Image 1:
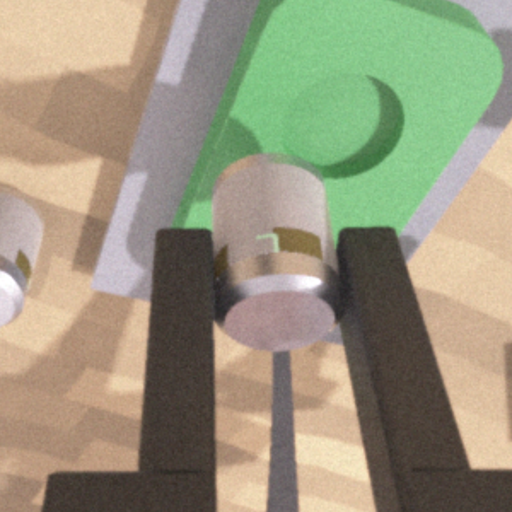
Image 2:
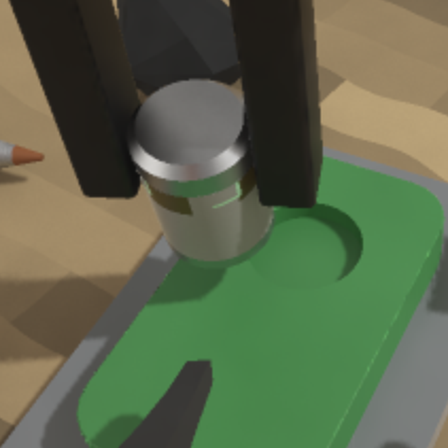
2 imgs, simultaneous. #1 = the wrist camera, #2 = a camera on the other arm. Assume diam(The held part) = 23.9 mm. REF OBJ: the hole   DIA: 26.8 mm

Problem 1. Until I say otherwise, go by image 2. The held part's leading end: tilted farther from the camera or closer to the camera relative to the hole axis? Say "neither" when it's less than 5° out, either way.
farther

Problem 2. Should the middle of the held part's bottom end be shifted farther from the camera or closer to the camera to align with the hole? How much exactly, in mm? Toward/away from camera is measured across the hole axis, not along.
2.1 mm farther

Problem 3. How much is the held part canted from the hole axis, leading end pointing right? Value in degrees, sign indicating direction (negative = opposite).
2

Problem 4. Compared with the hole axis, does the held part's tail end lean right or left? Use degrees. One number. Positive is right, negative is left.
-2
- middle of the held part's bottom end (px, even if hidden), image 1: (267, 187)
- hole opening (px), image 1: (342, 129)
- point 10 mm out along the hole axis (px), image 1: (349, 154)
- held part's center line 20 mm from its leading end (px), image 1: (274, 261)
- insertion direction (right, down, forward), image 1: [0.00, -0.67, 0.74]
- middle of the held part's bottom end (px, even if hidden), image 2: (221, 226)
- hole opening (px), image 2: (305, 244)
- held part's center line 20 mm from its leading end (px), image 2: (203, 169)
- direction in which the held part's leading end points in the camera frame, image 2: [0.03, 0.47, 0.88]
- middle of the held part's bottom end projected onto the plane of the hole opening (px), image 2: (228, 262)
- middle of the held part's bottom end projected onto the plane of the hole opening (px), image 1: (264, 155)

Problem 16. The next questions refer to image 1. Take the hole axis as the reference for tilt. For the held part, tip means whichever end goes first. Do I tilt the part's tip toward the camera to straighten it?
No.
